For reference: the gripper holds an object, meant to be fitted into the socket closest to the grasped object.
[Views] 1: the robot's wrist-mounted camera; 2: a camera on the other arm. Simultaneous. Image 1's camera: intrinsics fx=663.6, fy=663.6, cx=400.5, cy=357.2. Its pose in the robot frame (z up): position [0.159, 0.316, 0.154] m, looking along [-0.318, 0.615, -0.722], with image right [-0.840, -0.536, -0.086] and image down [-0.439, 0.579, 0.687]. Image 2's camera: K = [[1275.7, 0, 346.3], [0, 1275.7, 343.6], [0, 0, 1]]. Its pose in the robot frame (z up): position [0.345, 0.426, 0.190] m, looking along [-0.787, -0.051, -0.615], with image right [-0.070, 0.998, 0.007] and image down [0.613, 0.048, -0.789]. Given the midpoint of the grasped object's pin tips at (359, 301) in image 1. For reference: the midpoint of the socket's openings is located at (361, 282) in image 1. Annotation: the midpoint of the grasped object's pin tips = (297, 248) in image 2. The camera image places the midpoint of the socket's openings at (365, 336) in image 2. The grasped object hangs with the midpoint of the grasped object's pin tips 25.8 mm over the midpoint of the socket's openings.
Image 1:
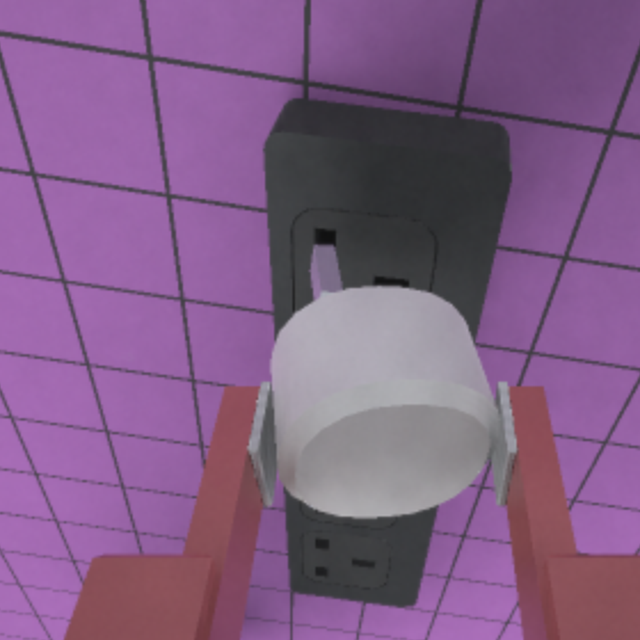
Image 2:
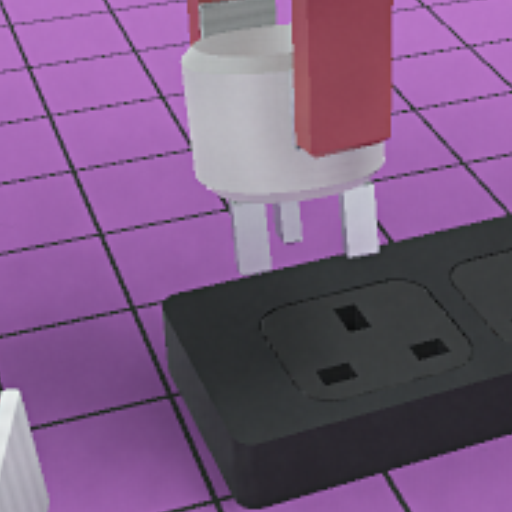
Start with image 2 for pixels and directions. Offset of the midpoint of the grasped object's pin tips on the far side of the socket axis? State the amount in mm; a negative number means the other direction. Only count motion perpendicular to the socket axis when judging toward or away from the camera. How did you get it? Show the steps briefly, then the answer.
Image 2: tip at (297, 248), socket at (365, 336)
Image 1: tip at (359, 301), socket at (361, 282)
Let g be the gap along the axis, d the offset away from image 2's camera, and s the offset to the right in image 2
s ≈ -14.6 mm
In image 2 it looks 17.8 mm out along the axis: 0.79 g + 0.61 d + 0.02 s = 17.8
In image 1 it looks 0.3 mm across the axis (right is positive): 0.96 d - 0.28 s = 0.3
Solving: g = 25.9 mm, d = -3.9 mm
Final answer: -3.9
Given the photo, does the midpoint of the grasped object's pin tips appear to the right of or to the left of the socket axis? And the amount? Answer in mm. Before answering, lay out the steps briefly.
Tip at (297, 248), socket at (365, 336)
Gap along the axis ≈ 25.8 mm
Pushed straight in, it lands at (299, 347)
Its miss has a component of 66.4 px to the left
Scale that way ≈ 4.55 px/mm
Offset = 66.4 / 4.55 = 14.6 mm
Final answer: Left, 14.6 mm
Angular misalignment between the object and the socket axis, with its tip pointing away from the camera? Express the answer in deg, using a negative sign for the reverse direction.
-15
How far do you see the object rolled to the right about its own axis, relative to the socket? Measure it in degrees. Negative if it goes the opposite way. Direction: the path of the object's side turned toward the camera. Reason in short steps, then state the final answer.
Across its tip, its midline runs from (230, 259) to (363, 238)
Matched to the socket, that would run from (232, 262) to (360, 235)
So it's rolled about 7° to the left
Final answer: -7
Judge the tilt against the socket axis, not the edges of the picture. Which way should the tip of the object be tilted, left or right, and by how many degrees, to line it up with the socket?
Left, 5 degrees
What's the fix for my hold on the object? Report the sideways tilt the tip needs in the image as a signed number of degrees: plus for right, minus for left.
-5°
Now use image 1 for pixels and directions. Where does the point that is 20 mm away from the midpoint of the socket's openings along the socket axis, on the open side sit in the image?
(350, 334)
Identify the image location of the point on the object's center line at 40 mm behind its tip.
(391, 452)
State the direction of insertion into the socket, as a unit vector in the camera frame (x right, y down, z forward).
[0.09, -0.69, 0.72]
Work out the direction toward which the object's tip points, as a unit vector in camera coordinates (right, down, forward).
[-0.18, -0.71, 0.68]
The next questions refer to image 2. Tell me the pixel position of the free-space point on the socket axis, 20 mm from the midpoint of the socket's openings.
(367, 261)
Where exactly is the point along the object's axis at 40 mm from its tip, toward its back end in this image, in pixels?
(278, 53)
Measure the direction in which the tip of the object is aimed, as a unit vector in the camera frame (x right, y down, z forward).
[0.08, 0.92, 0.39]
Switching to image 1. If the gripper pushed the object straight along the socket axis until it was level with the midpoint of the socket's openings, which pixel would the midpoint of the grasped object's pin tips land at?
(373, 234)
